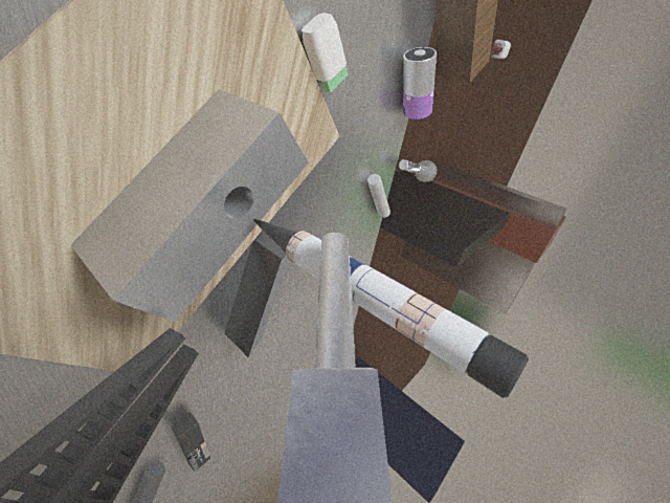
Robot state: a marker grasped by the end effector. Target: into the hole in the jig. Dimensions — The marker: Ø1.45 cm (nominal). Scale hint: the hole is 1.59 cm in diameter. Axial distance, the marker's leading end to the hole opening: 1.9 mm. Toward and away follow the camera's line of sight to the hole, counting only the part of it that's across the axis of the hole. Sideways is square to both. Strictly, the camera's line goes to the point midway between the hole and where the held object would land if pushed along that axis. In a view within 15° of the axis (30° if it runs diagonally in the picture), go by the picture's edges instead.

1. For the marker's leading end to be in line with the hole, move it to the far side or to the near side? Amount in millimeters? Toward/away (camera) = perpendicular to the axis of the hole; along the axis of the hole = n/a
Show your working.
Leading end at (254, 219), hole at (239, 202)
Gap along the axis ≈ 1.9 mm
Pushed straight in, it lands at (251, 218)
Its miss has a component of 19.1 px to the far side
Scale that way ≈ 1.58 px/mm
Offset = 19.1 / 1.58 = 12.1 mm
Answer: near side, 12.1 mm

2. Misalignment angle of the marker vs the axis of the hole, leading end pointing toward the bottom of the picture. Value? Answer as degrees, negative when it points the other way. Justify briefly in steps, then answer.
Leading end at (254, 219)
50 mm back along its center line: (328, 264)
If it were straight, that would be at (329, 269)
The difference has a component of 4.0 px toward the top of the picture
At about 2.44 px/mm, that's 4.0 / 2.44 = 1.6 mm
Its back end leans asin(1.6 / 50) = 2° that way, so its leading end points toward the bottom of the picture
Answer: 2

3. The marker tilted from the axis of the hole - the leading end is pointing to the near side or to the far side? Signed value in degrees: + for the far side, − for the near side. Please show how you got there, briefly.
If it were straight, the marker would be seen about 46° from end-on
It's seen about 43° from end-on
Its back end leans 46 - 43 = 3° to the near side, so its leading end points to the far side
Answer: 3
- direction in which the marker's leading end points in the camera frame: [-0.74, -0.41, 0.54]
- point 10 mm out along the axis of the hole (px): (252, 211)
